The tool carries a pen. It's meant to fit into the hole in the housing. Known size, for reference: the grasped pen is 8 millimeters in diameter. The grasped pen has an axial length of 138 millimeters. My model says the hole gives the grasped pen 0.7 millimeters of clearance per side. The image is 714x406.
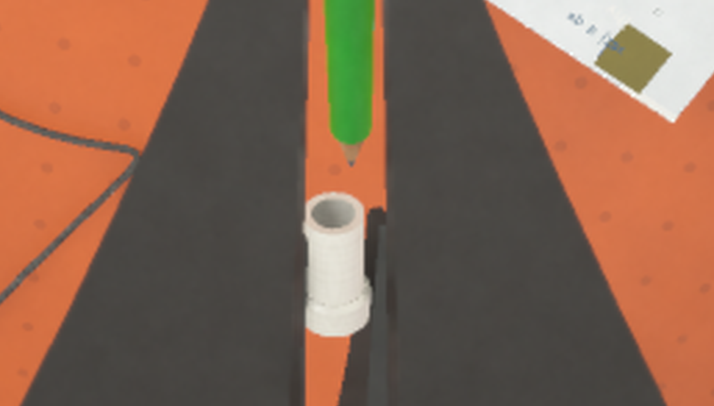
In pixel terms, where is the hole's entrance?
(333, 213)

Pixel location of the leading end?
(351, 165)

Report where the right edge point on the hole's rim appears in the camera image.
(355, 213)

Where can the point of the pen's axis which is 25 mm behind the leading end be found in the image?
(350, 108)

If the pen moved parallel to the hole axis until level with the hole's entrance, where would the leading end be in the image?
(351, 214)

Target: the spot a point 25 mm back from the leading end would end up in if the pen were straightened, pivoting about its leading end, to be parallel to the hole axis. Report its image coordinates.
(351, 67)

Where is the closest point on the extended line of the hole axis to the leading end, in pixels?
(332, 164)

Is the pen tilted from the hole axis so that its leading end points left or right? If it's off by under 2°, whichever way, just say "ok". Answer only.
ok

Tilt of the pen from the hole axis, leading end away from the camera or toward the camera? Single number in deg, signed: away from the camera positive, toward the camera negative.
23

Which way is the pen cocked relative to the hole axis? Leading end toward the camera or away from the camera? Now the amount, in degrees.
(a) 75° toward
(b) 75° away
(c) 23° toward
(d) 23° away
d
